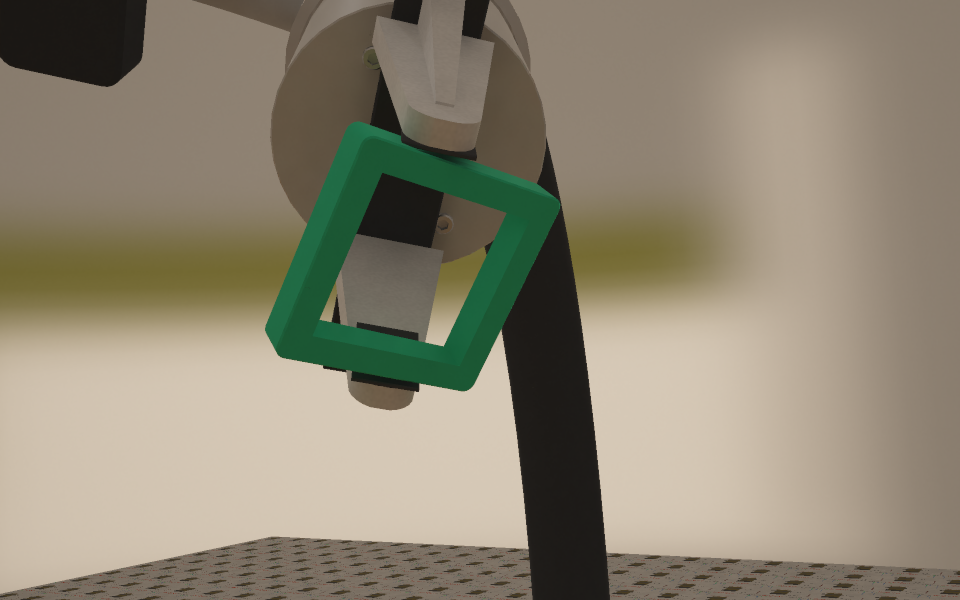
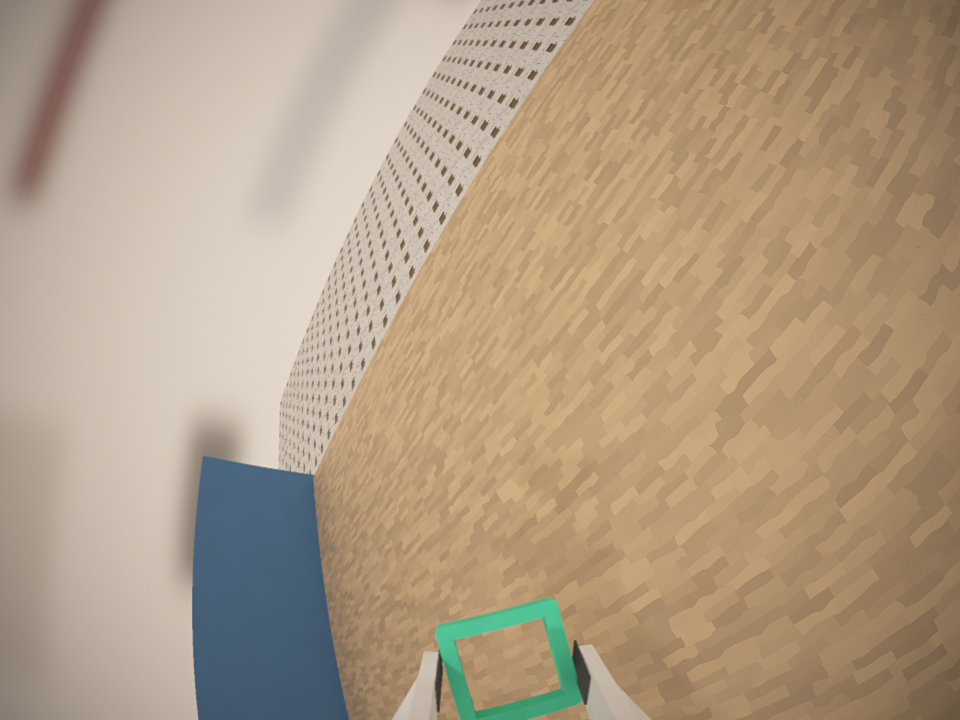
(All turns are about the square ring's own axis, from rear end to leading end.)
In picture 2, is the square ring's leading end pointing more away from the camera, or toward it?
away
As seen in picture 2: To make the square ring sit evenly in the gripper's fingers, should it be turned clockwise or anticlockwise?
clockwise
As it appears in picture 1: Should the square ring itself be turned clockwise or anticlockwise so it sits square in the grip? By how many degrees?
anticlockwise, 13°
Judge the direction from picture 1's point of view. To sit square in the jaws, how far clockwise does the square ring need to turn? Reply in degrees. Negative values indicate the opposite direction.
-13
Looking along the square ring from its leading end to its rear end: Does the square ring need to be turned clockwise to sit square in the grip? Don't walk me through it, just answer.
no
